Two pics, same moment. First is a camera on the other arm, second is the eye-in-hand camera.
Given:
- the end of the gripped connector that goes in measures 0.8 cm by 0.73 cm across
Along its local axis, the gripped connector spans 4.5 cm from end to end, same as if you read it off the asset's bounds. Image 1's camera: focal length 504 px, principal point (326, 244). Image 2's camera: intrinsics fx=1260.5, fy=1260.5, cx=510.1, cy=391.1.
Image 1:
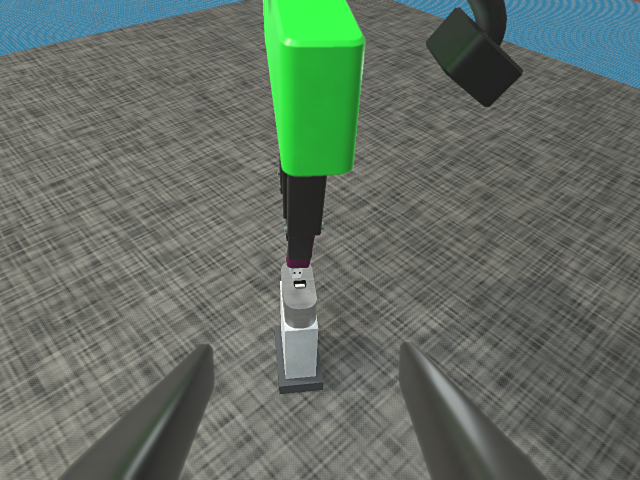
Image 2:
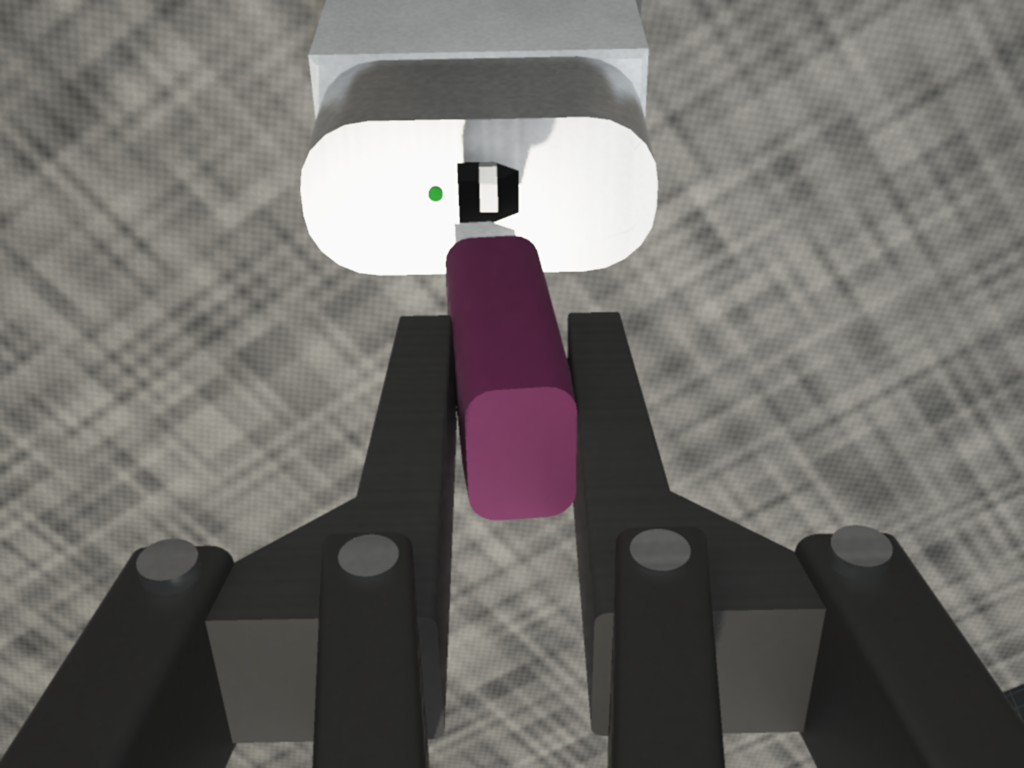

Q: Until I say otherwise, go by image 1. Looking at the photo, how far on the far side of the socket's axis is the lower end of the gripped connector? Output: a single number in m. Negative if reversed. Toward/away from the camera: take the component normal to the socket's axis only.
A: 0.0001
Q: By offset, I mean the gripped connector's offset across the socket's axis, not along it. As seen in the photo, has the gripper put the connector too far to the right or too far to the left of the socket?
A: It has put it too far to the left.
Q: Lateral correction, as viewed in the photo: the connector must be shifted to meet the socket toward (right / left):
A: Right
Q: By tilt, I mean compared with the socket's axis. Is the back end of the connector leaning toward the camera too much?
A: Yes
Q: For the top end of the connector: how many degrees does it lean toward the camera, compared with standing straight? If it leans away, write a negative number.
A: +4°
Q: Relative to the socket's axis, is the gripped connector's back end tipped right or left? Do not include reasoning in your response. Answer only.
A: Right
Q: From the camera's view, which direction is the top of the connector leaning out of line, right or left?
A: Right
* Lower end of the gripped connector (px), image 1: (295, 274)
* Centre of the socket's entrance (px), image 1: (300, 284)
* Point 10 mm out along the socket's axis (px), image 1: (300, 274)
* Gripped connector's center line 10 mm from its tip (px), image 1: (297, 264)
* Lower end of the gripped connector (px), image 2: (485, 251)
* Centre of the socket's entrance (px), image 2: (488, 192)
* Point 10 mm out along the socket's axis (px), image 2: (488, 230)
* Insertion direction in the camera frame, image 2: [-0.01, -0.59, 0.81]
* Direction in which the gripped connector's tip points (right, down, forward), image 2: [-0.09, -0.51, 0.86]
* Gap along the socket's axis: 0.0100 m
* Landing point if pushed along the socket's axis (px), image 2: (485, 212)
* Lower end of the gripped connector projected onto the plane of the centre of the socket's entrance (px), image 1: (295, 284)
